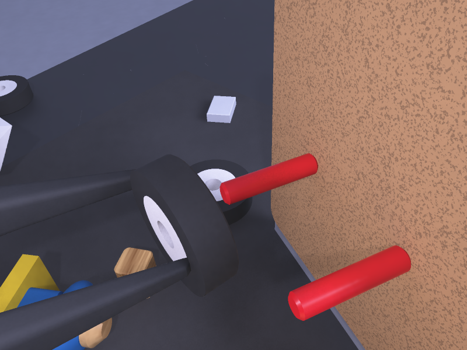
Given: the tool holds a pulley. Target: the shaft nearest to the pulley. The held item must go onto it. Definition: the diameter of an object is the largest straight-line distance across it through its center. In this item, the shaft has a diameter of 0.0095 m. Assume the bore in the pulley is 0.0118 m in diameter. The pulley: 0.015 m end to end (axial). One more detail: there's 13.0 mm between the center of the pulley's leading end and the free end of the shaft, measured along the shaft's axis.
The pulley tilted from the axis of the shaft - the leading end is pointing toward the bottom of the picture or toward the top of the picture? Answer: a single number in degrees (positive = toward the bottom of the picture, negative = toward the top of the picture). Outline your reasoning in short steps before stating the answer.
Leading end at (198,215)
10 mm back along its center line: (176,228)
If it were straight, that would be at (174,224)
The difference has a component of 4.4 px toward the bottom of the picture
At about 2.65 px/mm, that's 4.4 / 2.65 = 1.7 mm
Its back end leans asin(1.7 / 10) = 10° that way, so its leading end points toward the top of the picture
Final answer: -10
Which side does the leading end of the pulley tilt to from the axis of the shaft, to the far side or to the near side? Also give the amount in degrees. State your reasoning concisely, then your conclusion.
If it were straight, the pulley would be seen about 80° from end-on
It's seen about 73° from end-on
Its back end leans 80 - 73 = 7° to the near side, so its leading end points to the far side
Final answer: far side, 7 deg
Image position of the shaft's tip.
(223,194)
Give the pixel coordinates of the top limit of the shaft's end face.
(220,186)
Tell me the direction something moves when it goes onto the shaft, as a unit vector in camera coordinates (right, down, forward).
[0.91, -0.31, 0.28]
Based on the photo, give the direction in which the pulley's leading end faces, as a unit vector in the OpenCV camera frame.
[0.80, -0.44, 0.40]
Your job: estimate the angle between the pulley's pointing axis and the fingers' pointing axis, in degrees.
15 deg
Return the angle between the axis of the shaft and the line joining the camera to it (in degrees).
76 deg
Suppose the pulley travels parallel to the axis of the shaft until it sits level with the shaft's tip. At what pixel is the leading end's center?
(229,204)
